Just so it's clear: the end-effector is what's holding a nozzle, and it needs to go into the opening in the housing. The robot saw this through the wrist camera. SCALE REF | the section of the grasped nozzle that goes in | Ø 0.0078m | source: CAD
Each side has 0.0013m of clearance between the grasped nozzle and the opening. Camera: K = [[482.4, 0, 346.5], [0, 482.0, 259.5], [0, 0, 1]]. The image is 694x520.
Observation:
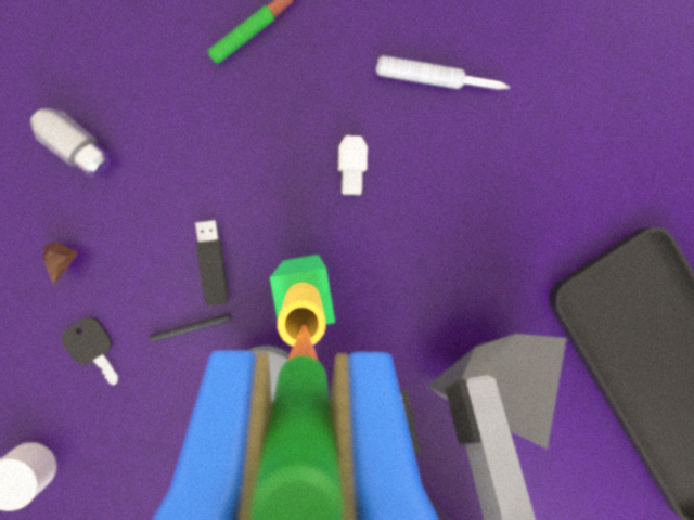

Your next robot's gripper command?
It's lined up and straight, so slide it straight in.

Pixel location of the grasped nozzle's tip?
[304, 327]

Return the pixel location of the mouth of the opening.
[301, 324]

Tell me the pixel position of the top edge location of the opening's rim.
[301, 307]

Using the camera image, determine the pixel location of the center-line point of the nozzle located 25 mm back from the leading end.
[303, 347]

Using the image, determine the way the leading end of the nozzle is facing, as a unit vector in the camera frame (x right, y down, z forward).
[-0.08, -0.06, 1.00]

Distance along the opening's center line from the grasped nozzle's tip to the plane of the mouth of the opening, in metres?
Hard to tell when looking along the axis: roughly 0.0000 to 0.0090 m. A side view would settle it.

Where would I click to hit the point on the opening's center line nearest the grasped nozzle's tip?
[301, 326]

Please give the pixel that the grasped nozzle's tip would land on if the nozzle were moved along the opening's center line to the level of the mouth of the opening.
[304, 325]
